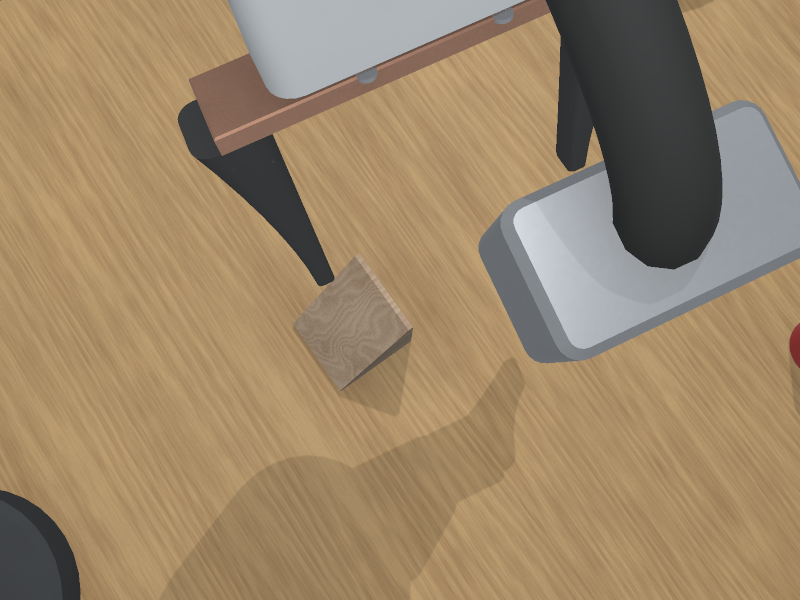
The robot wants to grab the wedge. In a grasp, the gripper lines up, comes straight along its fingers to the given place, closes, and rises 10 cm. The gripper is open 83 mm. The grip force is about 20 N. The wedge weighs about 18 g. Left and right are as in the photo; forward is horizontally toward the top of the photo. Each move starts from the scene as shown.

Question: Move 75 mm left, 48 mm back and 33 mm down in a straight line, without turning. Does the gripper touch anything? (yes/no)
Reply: no

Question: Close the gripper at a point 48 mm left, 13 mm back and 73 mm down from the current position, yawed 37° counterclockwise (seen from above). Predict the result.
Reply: It slips out as the fingers close.

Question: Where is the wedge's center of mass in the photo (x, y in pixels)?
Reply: [360, 320]
